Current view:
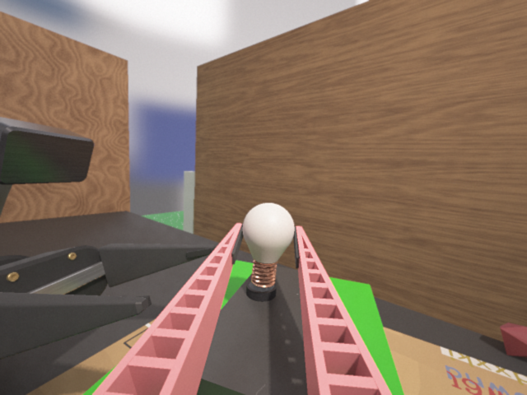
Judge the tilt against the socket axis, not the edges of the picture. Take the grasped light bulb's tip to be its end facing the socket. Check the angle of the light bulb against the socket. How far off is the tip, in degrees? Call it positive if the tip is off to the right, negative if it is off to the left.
-3°
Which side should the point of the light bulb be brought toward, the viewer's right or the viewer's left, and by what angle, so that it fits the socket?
The viewer's right, 3°
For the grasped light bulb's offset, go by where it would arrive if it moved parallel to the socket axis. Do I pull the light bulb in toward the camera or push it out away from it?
Push it out away from the camera, 6.0 mm.
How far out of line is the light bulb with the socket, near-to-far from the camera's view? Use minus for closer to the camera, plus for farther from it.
-6.0 mm
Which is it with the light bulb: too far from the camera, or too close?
Too close to the camera, 6.0 mm.
